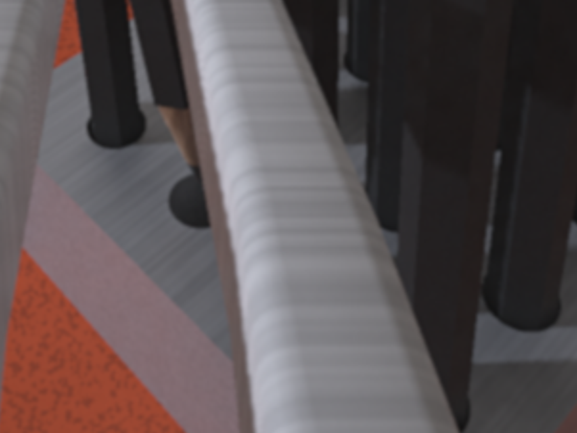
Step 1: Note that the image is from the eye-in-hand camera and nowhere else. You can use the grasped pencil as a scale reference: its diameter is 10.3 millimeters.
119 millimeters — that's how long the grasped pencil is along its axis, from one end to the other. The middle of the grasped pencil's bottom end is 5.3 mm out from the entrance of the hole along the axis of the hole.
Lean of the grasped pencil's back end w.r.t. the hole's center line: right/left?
Left
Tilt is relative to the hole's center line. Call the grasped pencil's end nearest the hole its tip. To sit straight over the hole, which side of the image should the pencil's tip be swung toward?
Left
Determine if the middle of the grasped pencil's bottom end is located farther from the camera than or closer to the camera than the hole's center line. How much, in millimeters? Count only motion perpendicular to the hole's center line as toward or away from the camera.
0.3 mm closer
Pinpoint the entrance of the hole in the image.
(201, 200)
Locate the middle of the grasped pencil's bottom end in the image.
(199, 180)
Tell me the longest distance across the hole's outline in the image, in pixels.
66
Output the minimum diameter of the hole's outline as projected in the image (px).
56
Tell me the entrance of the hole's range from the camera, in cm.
19.2 cm
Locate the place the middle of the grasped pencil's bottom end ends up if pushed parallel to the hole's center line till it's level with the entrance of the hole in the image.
(201, 201)
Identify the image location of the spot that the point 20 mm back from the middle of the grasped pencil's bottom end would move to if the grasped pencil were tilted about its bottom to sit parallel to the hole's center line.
(192, 93)
